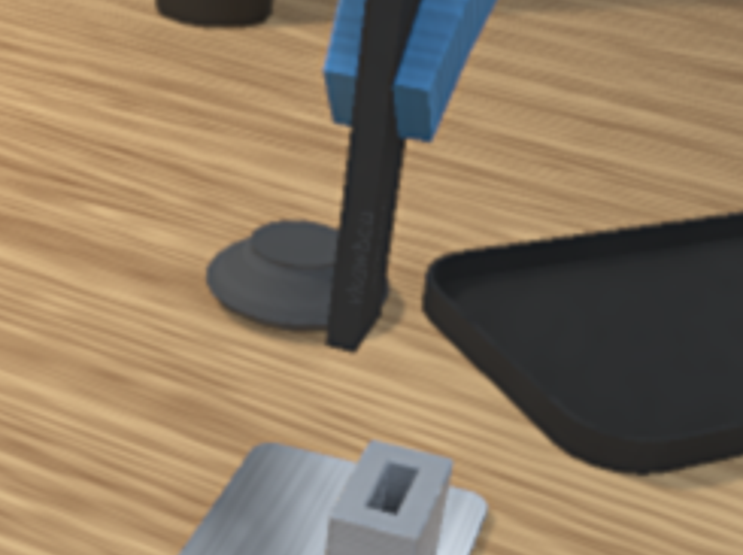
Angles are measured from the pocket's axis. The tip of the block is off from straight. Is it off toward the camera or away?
toward
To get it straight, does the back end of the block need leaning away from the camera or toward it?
Toward the camera
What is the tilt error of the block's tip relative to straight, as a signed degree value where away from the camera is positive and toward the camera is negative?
-3°
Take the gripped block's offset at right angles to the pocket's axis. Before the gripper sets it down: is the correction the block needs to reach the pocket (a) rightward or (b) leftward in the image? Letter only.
a
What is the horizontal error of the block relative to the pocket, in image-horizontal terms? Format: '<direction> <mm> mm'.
left 14.1 mm
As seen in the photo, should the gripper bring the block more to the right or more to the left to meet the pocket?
It should bring it more to the right.
